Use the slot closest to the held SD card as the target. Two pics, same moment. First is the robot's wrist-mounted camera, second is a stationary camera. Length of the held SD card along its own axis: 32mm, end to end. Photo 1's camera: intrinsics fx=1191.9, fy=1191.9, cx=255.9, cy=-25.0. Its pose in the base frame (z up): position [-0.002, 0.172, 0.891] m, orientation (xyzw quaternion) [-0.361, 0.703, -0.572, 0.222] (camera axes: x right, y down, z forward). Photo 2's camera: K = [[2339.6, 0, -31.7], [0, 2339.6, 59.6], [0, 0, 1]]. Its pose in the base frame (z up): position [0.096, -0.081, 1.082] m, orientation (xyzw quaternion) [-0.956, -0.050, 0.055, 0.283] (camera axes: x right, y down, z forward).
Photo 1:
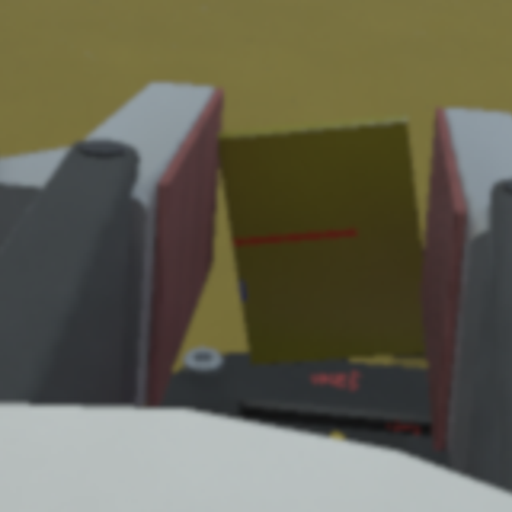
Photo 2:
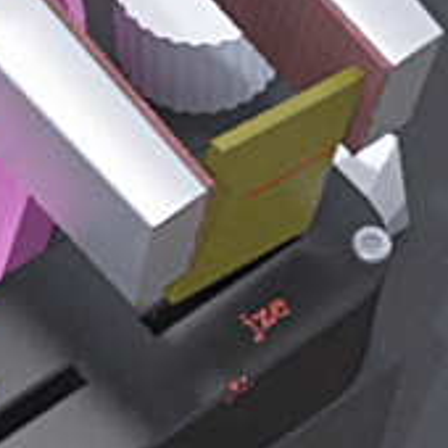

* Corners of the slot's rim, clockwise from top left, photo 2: (140, 315), (283, 219), (299, 236), (156, 333)
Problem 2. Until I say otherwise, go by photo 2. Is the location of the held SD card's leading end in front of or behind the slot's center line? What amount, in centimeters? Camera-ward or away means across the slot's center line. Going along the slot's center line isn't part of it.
0.18 cm in front
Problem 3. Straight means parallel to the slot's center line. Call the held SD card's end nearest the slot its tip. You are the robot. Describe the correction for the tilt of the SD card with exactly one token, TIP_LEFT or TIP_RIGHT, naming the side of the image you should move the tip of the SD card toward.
TIP_RIGHT
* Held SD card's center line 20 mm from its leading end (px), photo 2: (269, 167)
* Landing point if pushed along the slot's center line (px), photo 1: (339, 406)
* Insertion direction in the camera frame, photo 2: [0.02, 0.58, 0.81]
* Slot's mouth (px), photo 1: (338, 417)
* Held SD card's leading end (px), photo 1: (342, 356)
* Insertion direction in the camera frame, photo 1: [-0.03, 0.97, 0.24]
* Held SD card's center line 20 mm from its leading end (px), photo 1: (322, 214)
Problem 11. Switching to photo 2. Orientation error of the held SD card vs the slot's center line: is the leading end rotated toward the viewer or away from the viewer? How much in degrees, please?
7.0 degrees toward
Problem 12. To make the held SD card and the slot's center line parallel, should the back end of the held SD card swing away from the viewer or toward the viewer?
Toward
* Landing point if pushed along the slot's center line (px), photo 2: (232, 288)
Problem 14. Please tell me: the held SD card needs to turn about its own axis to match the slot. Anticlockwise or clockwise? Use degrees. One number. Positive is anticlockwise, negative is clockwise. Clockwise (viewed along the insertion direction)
0.0
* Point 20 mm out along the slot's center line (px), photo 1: (345, 277)
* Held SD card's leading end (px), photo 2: (236, 260)
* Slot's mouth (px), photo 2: (221, 275)
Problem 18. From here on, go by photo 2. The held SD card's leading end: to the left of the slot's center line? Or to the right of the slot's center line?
Right
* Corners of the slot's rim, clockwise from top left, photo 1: (243, 401), (435, 419), (436, 434), (240, 416)
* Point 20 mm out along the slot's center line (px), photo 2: (231, 196)
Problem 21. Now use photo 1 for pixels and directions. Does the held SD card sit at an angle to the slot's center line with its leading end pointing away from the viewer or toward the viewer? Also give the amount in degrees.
0.4 degrees toward
